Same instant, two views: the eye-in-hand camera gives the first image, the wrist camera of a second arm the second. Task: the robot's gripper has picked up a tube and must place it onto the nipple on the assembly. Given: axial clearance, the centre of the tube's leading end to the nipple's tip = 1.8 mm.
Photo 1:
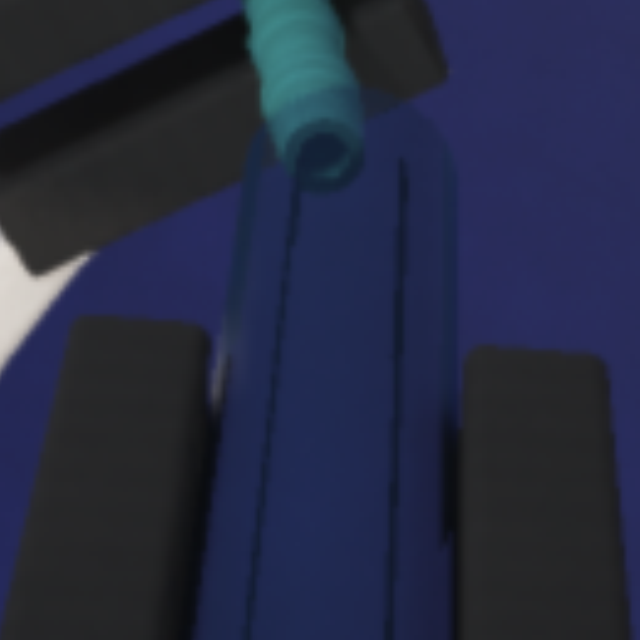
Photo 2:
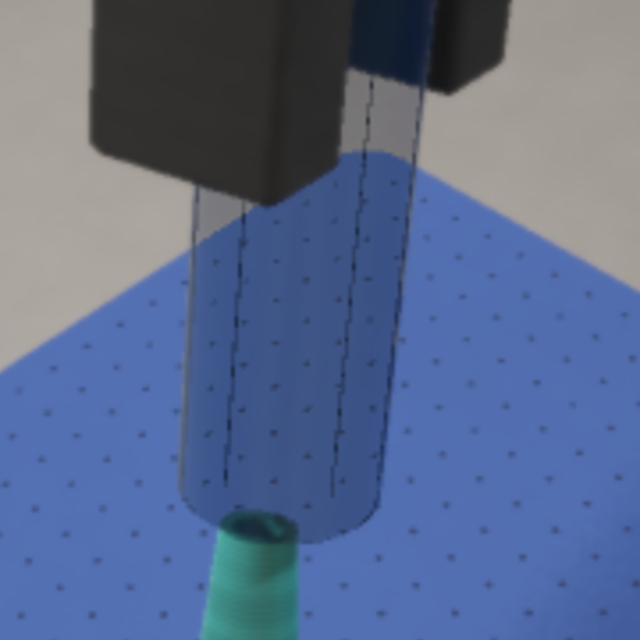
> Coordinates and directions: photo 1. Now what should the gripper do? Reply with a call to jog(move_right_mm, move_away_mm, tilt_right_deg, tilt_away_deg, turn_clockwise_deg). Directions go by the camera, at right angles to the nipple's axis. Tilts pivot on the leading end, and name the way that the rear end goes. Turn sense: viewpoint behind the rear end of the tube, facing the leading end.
jog(-1.0, -0.6, 9, -2, 0)

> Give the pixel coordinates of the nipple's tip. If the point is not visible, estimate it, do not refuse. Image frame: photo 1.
[323, 156]

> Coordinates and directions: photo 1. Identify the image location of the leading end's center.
[350, 178]

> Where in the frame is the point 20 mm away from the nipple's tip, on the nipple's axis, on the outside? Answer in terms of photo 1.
[371, 359]

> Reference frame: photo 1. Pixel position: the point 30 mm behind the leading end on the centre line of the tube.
[323, 570]

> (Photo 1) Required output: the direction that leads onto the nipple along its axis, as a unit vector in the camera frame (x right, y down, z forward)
[-0.04, -0.25, 0.97]

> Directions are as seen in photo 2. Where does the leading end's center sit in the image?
[278, 489]

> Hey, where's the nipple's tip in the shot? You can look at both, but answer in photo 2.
[258, 527]

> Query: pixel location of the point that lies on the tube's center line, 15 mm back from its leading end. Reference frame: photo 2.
[300, 225]

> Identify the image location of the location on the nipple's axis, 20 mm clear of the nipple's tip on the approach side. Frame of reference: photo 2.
[288, 146]

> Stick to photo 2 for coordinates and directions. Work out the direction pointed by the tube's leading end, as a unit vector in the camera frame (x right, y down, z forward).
[-0.04, 0.89, 0.46]

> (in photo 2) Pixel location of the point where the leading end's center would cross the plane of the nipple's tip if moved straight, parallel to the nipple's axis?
[275, 521]

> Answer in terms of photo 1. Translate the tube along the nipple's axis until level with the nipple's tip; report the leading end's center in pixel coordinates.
[346, 162]

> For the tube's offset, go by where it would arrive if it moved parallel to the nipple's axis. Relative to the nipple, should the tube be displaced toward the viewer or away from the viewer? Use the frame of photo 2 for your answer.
Toward the viewer

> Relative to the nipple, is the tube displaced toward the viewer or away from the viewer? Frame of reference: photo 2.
Away from the viewer
